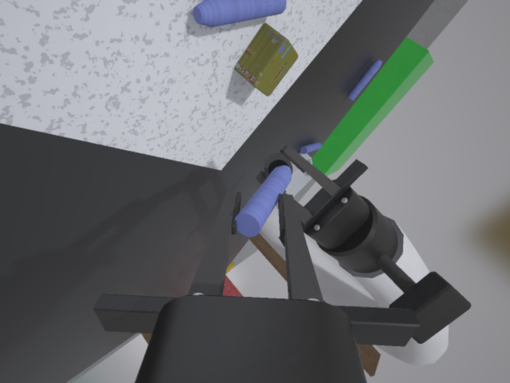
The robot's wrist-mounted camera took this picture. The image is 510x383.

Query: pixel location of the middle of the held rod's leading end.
(285, 171)
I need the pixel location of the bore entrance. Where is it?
(278, 170)
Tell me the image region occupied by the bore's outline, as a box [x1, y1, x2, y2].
[268, 159, 289, 180]
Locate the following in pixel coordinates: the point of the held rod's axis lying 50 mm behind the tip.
(258, 208)
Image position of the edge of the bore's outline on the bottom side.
(278, 180)
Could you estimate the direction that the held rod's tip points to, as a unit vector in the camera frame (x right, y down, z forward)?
[0.37, -0.46, 0.81]
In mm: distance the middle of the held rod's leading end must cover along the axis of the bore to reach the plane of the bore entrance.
Can't tell exactly when looking along the axis: about 7 to 27 mm. A side view would help.
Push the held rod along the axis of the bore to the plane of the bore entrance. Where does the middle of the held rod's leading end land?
(284, 169)
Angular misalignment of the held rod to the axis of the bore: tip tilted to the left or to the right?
right
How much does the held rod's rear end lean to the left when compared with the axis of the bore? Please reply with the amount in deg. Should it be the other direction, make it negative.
20
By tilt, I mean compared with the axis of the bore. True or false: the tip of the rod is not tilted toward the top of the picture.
False
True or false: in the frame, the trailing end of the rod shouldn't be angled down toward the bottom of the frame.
True
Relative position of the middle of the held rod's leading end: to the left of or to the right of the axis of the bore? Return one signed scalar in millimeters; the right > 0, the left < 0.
4
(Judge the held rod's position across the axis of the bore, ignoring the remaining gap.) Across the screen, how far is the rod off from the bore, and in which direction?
4 mm to the right
